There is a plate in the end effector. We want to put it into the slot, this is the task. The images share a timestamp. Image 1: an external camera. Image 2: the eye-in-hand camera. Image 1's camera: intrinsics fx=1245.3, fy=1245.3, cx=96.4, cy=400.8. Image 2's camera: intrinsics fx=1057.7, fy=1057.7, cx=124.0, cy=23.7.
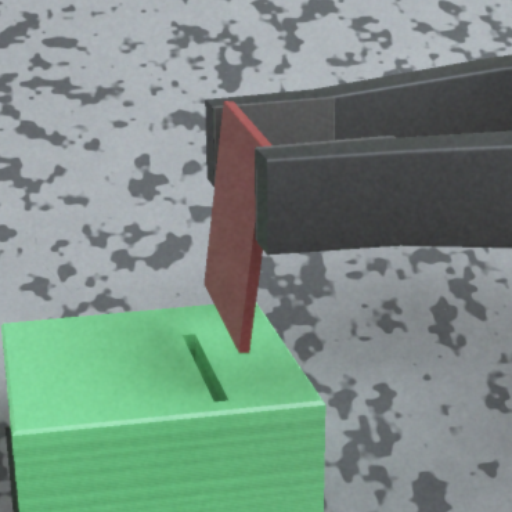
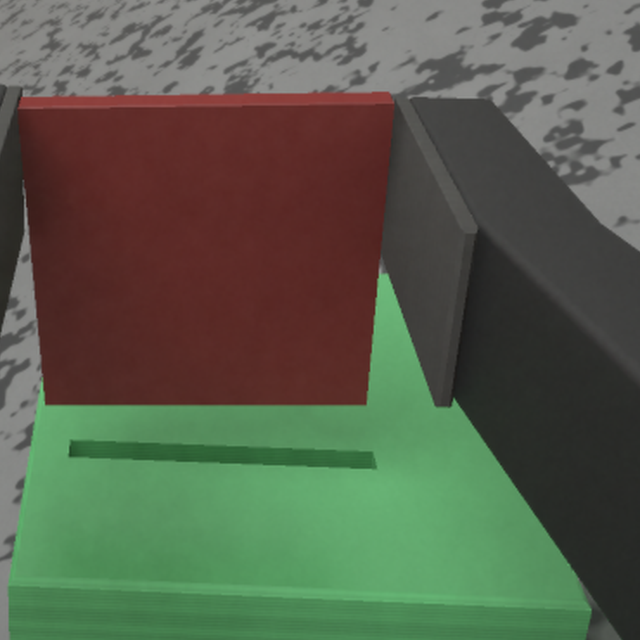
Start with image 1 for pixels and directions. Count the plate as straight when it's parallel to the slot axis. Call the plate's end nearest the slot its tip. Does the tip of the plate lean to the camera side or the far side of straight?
It leans to the far side, by 2°.
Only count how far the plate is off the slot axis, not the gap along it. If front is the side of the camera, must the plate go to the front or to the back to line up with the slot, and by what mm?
To the back, 2 mm.
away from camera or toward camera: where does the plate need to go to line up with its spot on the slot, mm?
away from camera, 2 mm
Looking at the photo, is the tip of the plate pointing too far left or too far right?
It's pointing too far left.
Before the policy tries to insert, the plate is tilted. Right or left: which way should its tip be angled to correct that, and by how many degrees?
Right, 7 degrees
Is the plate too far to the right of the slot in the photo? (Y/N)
Y
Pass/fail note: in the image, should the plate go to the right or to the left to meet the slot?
To the left
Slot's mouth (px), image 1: (204, 365)
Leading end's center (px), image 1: (225, 317)
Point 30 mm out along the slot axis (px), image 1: (201, 245)
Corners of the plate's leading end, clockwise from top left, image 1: (203, 284), (213, 284), (249, 353), (238, 353)
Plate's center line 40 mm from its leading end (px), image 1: (245, 147)
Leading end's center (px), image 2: (204, 399)
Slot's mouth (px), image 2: (221, 454)
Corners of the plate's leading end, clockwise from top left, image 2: (46, 392), (363, 391), (366, 406), (45, 406)
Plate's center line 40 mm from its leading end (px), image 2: (203, 140)
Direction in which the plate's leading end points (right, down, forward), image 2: [0.04, 0.89, 0.45]
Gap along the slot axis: 13 mm
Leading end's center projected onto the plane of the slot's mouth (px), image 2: (200, 478)
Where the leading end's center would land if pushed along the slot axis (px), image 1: (226, 368)
